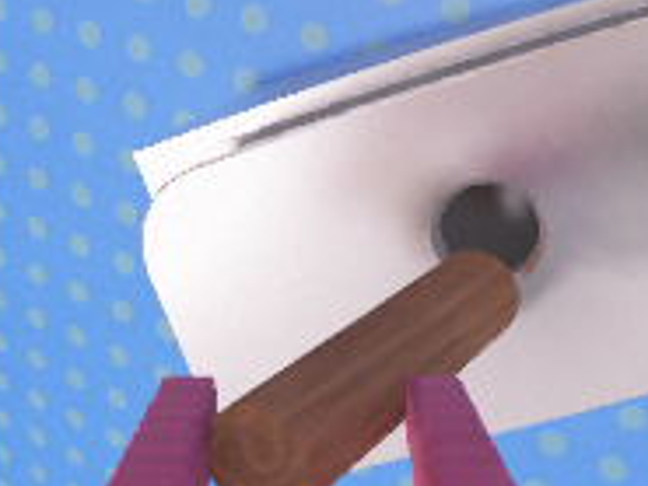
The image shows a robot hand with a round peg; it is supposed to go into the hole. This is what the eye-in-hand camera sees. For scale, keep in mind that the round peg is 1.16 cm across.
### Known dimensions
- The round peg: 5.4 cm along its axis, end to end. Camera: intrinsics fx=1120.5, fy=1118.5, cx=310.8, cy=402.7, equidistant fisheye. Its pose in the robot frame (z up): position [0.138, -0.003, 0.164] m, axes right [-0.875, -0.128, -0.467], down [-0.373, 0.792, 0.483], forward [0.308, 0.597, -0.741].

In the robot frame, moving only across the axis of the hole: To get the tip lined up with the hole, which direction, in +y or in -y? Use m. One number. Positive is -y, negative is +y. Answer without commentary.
0.006
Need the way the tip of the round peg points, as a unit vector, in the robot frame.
[-0.06, 0.10, -0.99]
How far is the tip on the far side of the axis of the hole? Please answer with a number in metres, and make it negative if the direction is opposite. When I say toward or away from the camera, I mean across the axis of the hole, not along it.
0.007
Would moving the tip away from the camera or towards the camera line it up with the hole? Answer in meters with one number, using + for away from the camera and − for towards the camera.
-0.007
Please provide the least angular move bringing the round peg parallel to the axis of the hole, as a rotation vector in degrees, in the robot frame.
[4, -20, -2]
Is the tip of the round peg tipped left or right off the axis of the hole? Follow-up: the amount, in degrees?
right, 20 degrees
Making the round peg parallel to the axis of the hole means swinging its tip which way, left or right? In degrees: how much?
left, 20 degrees
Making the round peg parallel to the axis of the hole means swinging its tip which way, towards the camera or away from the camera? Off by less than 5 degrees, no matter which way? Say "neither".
neither
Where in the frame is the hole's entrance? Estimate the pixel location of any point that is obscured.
[489, 233]
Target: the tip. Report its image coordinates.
[480, 291]
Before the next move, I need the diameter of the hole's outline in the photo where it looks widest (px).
102 px
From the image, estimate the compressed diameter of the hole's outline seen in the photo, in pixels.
97 px
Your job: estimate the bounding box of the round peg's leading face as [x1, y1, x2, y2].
[447, 257, 513, 325]
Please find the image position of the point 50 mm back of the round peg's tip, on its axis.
[270, 454]
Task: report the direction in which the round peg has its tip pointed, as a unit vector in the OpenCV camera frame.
[0.50, -0.38, 0.78]
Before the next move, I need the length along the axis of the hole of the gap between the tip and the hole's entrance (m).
0.004 m
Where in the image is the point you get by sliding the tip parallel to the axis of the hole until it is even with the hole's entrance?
[481, 281]
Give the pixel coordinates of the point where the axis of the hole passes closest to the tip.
[488, 242]
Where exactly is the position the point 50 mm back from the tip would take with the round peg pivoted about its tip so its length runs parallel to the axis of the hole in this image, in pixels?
[458, 484]
